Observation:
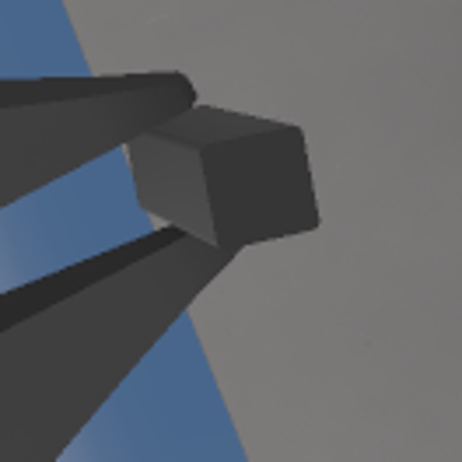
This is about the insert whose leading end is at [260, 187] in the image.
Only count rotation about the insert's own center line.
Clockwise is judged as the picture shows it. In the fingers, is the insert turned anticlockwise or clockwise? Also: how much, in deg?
20 degrees clockwise

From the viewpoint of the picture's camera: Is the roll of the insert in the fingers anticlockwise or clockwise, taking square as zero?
clockwise

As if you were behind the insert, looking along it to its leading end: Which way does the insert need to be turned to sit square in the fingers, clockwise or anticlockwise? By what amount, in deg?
20 degrees clockwise

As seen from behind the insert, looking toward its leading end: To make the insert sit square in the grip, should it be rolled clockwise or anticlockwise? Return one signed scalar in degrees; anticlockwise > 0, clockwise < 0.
-20
